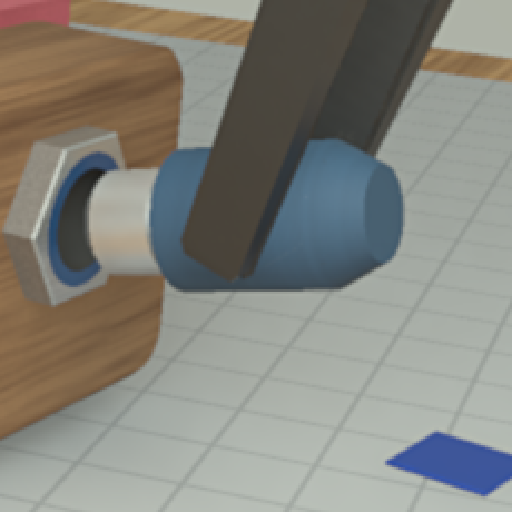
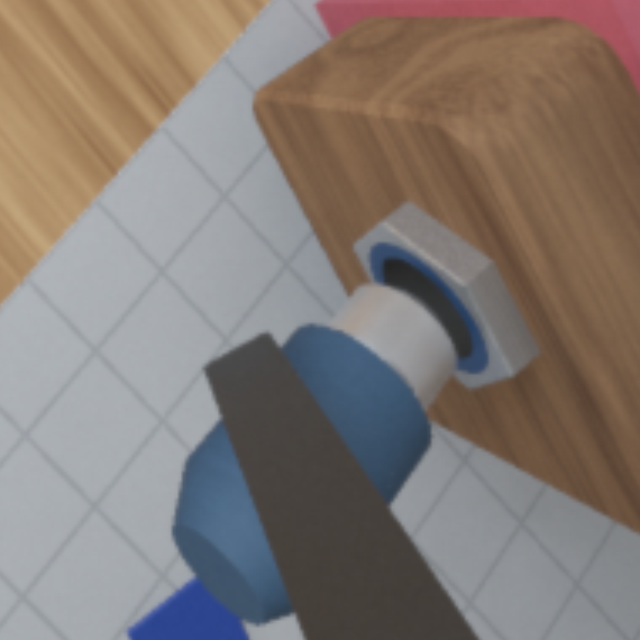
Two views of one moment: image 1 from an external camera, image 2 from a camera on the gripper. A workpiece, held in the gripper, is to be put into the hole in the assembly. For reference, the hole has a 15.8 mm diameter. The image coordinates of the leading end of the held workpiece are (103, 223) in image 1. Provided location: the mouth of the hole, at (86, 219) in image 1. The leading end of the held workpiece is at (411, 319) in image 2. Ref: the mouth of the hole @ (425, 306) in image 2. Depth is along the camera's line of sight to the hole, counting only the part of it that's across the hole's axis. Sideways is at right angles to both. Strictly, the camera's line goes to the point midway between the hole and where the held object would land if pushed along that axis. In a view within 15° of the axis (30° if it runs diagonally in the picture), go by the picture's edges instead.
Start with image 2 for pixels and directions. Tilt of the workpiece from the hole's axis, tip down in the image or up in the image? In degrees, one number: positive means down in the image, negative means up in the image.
-10
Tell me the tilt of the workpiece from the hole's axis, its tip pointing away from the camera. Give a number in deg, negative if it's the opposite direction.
10
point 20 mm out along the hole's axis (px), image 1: (201, 249)
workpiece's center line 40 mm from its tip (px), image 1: (351, 214)
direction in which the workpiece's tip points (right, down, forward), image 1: [-0.83, -0.05, 0.56]
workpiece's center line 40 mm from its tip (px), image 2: (241, 542)
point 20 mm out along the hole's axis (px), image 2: (321, 392)
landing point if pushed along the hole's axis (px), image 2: (426, 307)
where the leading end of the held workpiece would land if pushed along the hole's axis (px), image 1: (86, 219)
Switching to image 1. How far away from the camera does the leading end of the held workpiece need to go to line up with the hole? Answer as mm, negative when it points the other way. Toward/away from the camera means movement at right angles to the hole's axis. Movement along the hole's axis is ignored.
0.0
